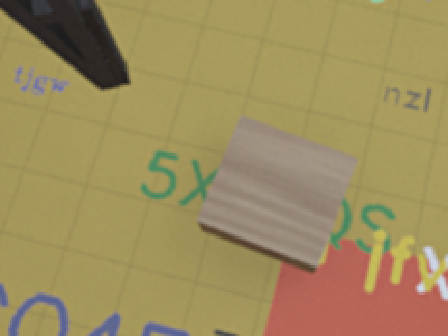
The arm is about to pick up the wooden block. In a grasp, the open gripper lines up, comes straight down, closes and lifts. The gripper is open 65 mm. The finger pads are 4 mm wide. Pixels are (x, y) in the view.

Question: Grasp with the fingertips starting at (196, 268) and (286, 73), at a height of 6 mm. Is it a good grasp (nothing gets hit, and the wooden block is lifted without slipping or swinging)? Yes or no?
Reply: Yes
